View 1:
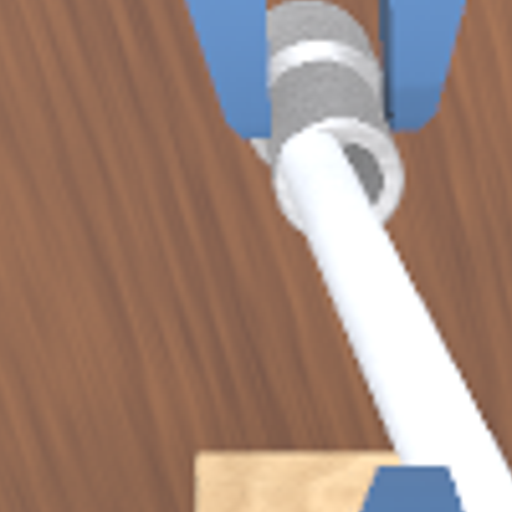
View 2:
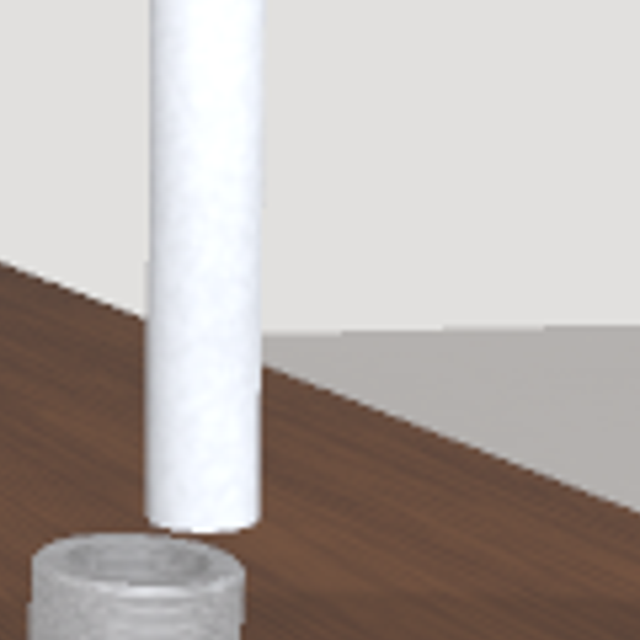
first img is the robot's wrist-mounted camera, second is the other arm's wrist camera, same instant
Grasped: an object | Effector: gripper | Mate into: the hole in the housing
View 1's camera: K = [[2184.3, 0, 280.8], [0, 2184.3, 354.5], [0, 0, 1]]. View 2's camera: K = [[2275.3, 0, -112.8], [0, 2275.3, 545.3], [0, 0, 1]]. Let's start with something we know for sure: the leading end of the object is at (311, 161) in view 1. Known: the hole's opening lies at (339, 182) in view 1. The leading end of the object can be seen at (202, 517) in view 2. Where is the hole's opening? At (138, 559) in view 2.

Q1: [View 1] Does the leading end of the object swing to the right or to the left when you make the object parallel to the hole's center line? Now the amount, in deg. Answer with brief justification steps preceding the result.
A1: Leading end at (311, 161)
50 mm back along its center line: (412, 377)
If it were straight, that would be at (371, 382)
The difference has a component of 40.2 px to the right
At about 14.39 px/mm, that's 40.2 / 14.39 = 2.8 mm
Its back end leans asin(2.8 / 50) = 3° that way, so its leading end points to the left
Answer: 3 degrees right
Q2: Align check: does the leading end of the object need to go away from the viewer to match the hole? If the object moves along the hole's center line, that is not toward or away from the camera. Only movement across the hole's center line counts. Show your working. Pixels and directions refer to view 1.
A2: View 1: leading end at (311, 161), hole at (339, 182)
View 2: leading end at (202, 517), hole at (138, 559)
Let g be the gap along the axis, d the offset away from view 1's camera, and s the offset to the right in view 1
s ≈ -2.0 mm
In view 1 it looks -2.6 mm out along the axis: 0.33 g + 0.94 d + 0.01 s = -2.6
In view 2 it looks 2.5 mm out along the axis: 0.96 g + 0.24 d - 0.11 s = 2.5
Solving: g = 3.4 mm, d = -3.9 mm
Answer: Yes
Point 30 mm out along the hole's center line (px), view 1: (375, 301)
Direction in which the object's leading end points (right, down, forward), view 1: [-0.13, -0.38, 0.92]
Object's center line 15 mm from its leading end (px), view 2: (204, 246)
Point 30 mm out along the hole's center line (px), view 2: (169, 17)
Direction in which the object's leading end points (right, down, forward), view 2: [0.03, 0.96, 0.27]
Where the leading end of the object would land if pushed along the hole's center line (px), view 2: (199, 575)
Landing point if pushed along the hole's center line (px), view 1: (308, 150)
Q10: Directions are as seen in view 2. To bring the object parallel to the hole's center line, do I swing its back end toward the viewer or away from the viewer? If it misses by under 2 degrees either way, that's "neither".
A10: neither
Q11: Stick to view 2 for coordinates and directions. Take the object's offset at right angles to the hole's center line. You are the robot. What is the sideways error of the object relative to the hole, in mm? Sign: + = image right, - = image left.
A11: +3.4 mm
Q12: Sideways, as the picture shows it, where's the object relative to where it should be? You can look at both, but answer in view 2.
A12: Too far right
